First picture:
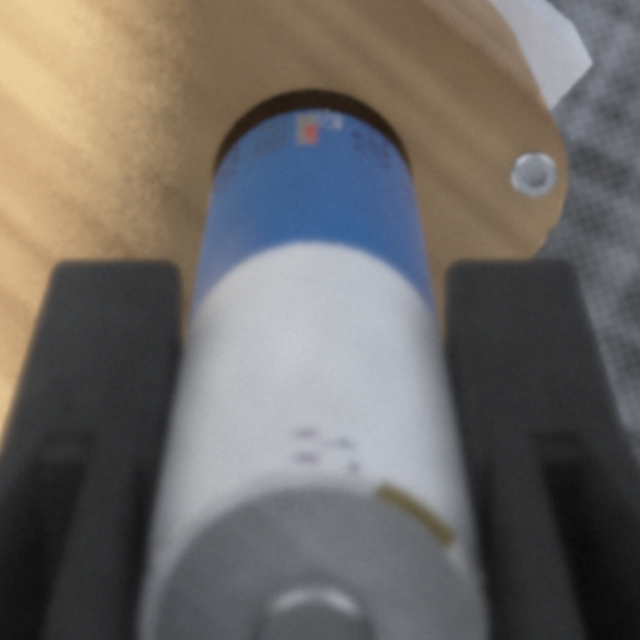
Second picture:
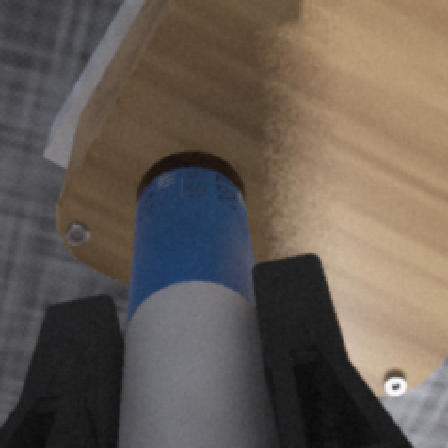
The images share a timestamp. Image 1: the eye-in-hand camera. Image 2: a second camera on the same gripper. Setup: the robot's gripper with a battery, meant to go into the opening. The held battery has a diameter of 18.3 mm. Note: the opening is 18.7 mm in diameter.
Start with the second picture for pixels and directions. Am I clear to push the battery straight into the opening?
Yes. It's lined up and straight, so slide it straight in.
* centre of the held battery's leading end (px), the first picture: (313, 209)
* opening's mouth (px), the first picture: (312, 188)
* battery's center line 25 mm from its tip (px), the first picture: (313, 324)
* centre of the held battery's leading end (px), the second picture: (191, 216)
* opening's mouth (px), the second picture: (191, 200)
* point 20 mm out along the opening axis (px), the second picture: (193, 265)
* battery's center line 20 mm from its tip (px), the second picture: (193, 285)
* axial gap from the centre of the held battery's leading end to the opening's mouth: 5.5 mm
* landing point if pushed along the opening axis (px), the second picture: (190, 200)
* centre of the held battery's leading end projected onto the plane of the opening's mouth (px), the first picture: (313, 189)
